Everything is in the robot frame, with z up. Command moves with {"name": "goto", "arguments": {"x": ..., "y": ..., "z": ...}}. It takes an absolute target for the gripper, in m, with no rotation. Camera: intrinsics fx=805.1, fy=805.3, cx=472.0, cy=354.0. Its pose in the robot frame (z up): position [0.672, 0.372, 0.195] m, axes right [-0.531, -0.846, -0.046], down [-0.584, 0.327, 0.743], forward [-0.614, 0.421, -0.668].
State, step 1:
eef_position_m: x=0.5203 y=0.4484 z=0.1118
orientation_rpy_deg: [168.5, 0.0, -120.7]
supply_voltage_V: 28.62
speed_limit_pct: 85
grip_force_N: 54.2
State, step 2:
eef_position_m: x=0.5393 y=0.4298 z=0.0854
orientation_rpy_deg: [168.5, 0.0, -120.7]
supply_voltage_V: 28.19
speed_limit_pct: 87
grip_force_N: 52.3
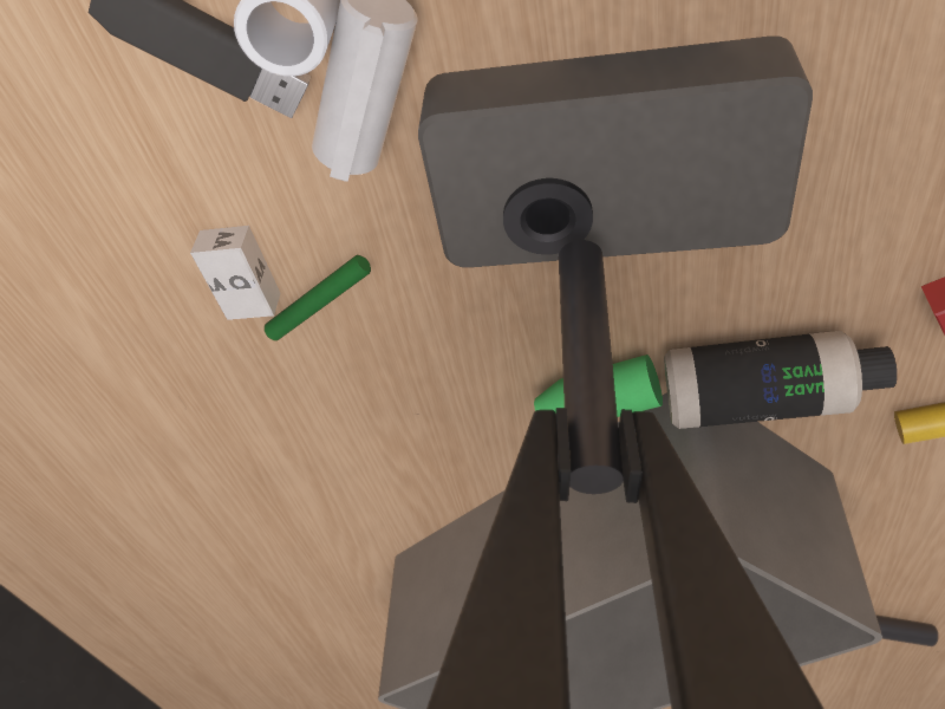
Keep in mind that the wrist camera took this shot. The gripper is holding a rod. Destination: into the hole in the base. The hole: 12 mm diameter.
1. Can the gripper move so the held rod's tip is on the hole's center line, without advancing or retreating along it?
{"name": "goto", "arguments": {"x": 0.5494, "y": 0.4341, "z": 0.0854}}

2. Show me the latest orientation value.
[168.5, 0.0, -120.7]
